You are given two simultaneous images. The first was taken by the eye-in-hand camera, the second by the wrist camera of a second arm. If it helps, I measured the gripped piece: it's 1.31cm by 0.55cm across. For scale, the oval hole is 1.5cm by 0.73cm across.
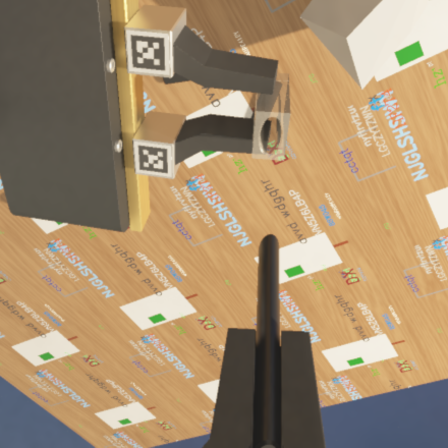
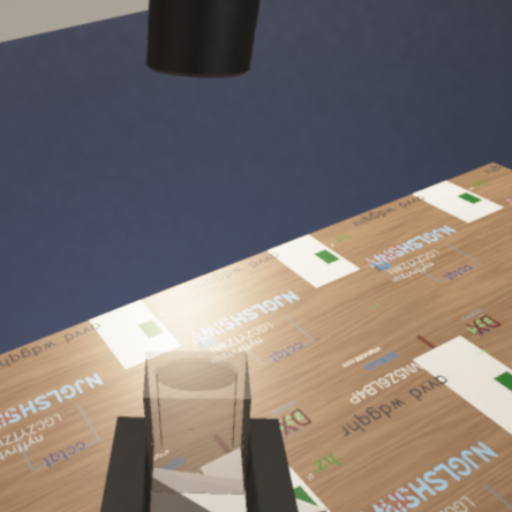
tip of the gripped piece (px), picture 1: [268, 248]
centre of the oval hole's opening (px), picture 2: [196, 373]
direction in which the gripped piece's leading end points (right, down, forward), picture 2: [-0.02, 0.77, 0.63]
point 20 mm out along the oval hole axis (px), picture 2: [195, 291]
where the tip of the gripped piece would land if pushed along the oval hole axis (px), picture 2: [199, 373]
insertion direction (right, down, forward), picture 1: [0.12, -0.63, 0.77]
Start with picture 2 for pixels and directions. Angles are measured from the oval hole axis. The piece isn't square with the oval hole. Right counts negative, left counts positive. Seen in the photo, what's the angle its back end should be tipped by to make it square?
6°
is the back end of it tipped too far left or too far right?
right
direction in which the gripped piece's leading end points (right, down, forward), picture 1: [0.11, -0.71, 0.69]
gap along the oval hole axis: 56.5 mm
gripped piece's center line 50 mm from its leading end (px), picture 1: [267, 432]
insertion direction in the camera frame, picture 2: [0.09, 0.77, 0.64]
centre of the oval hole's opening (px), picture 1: [270, 136]
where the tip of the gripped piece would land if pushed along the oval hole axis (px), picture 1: [270, 138]
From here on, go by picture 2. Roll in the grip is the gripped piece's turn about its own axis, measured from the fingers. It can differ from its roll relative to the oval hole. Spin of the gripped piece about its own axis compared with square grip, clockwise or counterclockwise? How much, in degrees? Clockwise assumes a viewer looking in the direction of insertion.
clockwise, 5°
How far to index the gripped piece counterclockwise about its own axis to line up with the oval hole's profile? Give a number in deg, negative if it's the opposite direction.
0
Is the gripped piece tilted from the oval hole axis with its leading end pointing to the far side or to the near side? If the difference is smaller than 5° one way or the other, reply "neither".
neither
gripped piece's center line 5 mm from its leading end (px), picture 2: [201, 30]
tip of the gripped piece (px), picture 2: [197, 71]
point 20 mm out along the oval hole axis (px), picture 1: [270, 169]
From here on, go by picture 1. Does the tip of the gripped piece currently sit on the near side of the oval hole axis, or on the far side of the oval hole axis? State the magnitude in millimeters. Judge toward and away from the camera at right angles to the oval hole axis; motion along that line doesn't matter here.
far side, 0.6 mm
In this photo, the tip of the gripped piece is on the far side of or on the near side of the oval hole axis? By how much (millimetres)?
far side, 0.6 mm
